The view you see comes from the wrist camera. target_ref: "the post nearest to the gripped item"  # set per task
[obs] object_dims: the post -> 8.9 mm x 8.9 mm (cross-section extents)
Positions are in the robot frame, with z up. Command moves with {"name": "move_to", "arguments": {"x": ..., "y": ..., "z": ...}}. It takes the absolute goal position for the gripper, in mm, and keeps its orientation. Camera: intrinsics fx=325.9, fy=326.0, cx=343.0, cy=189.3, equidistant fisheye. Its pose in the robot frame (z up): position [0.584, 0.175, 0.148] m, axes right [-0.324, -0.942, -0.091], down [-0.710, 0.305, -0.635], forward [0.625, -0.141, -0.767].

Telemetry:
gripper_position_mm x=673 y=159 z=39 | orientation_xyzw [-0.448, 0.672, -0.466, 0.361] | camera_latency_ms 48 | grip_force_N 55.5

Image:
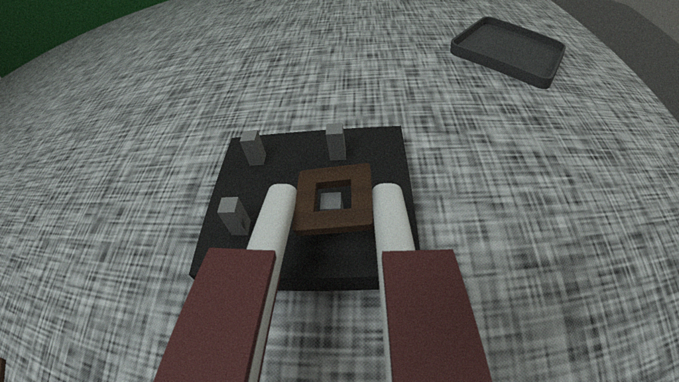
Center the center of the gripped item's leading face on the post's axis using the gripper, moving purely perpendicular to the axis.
{"name": "move_to", "arguments": {"x": 677, "y": 160, "z": 39}}
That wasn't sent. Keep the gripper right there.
{"name": "move_to", "arguments": {"x": 673, "y": 159, "z": 39}}
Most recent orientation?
[-0.448, 0.672, -0.466, 0.361]
